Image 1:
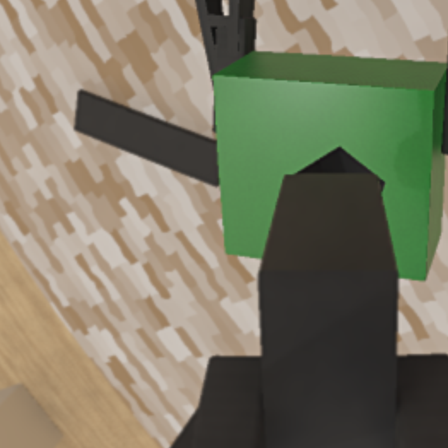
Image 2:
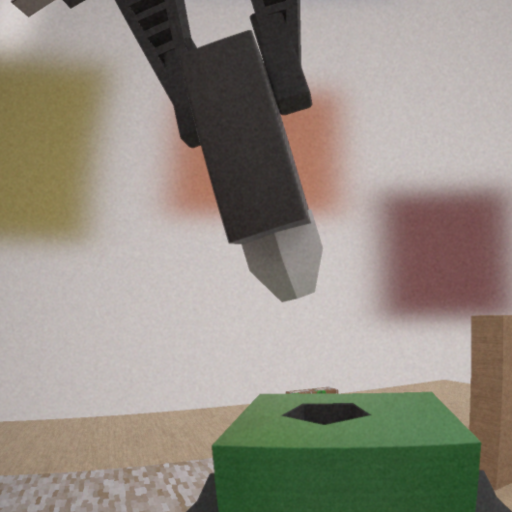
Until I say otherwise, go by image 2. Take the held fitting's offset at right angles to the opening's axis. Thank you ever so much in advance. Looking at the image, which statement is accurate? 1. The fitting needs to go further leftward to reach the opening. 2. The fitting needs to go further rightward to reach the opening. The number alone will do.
2
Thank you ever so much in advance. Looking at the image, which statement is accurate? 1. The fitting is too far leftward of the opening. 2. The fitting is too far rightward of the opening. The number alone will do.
1
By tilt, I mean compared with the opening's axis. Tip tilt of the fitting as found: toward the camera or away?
As found, the tip is tilted 7° away from the camera.
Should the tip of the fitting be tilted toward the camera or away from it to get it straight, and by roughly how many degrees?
Toward the camera, 7°
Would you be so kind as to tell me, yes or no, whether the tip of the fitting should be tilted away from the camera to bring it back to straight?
No
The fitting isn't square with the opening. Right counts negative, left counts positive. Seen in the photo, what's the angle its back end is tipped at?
16°
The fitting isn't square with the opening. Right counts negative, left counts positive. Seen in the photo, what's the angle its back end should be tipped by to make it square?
-16°
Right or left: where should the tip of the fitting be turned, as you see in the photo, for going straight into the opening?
left
